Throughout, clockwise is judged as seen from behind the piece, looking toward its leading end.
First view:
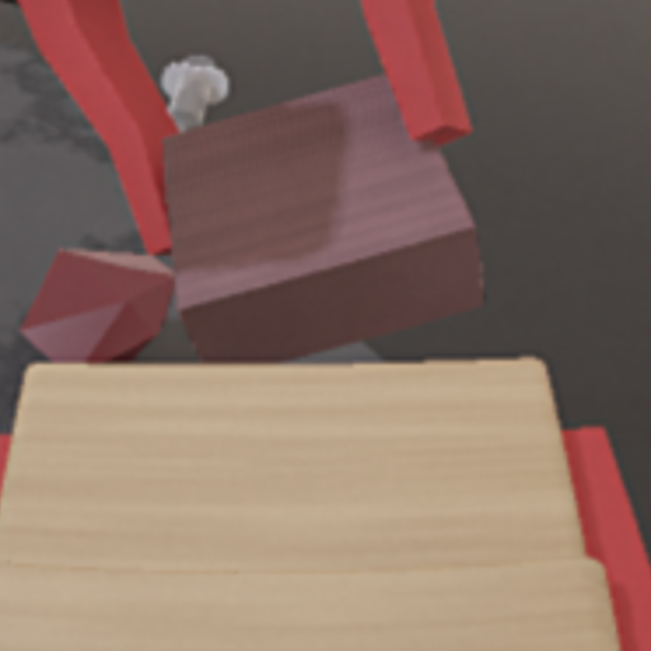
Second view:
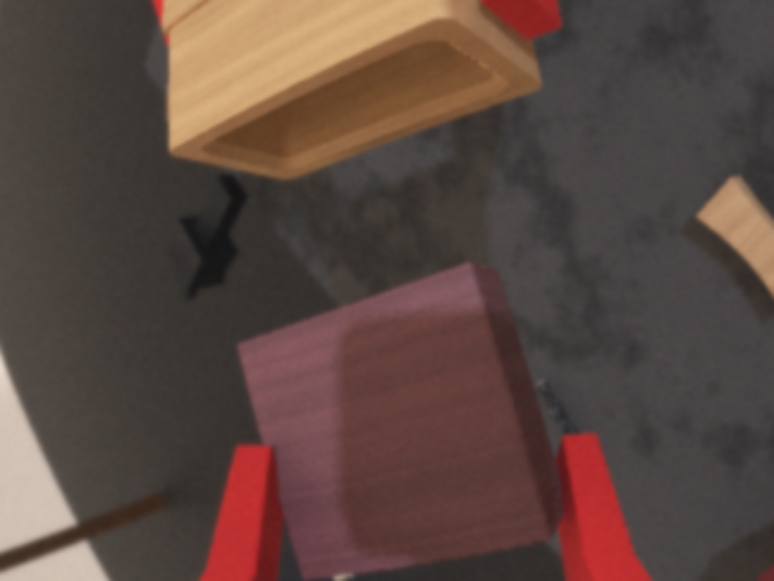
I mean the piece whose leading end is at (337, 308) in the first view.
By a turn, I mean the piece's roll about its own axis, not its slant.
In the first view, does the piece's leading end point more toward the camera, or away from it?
toward

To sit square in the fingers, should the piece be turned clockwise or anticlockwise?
clockwise
